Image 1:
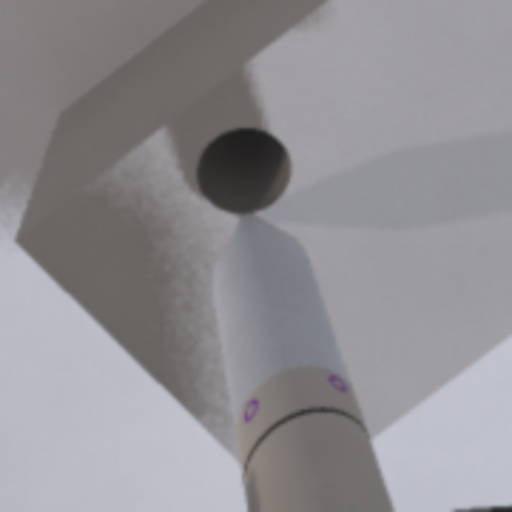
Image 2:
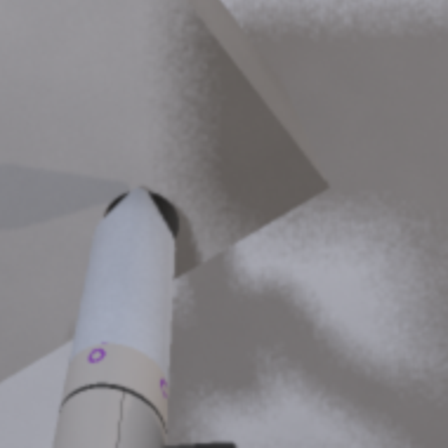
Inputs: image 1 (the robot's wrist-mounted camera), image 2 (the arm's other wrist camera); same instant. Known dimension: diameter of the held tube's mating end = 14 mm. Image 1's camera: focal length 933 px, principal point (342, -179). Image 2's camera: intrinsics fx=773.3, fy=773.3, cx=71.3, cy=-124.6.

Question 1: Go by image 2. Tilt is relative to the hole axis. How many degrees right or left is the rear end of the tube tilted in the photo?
7° left.
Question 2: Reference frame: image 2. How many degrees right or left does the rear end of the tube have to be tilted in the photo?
7° right.
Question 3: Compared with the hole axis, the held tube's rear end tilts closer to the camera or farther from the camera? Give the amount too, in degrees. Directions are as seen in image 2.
1° farther
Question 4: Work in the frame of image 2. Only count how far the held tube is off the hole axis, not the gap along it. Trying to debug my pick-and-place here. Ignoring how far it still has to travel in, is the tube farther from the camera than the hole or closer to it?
Closer
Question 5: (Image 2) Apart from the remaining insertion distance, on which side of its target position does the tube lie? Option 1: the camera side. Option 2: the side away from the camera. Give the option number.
1
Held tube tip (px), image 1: (248, 224)
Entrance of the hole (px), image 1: (244, 171)
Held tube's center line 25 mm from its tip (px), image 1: (276, 335)
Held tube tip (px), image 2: (139, 195)
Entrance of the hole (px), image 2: (141, 223)
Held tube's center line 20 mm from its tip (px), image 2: (129, 277)
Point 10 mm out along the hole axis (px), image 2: (143, 261)
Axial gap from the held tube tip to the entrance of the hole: 2.2 mm
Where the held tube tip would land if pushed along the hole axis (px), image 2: (139, 188)
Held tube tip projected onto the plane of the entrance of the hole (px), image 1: (248, 215)
